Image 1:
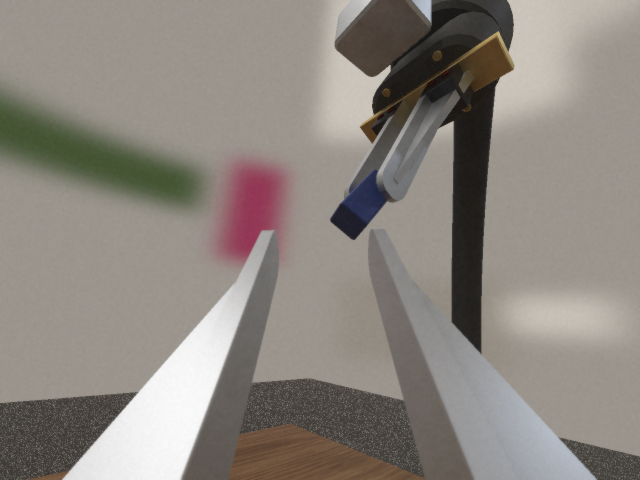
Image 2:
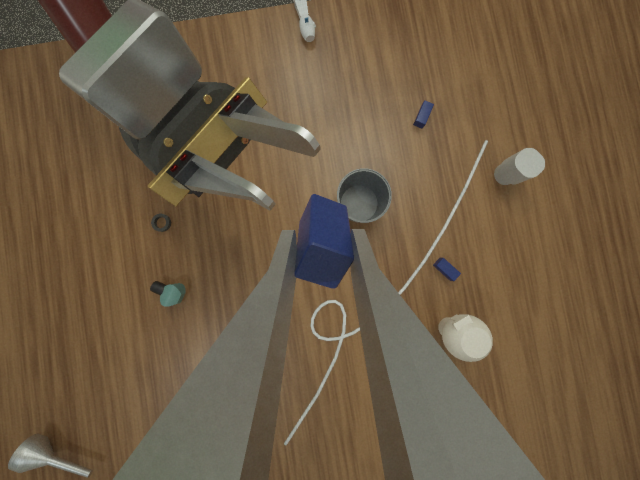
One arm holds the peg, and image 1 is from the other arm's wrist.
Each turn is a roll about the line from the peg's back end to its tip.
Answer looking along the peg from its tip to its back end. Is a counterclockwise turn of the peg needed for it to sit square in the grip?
No
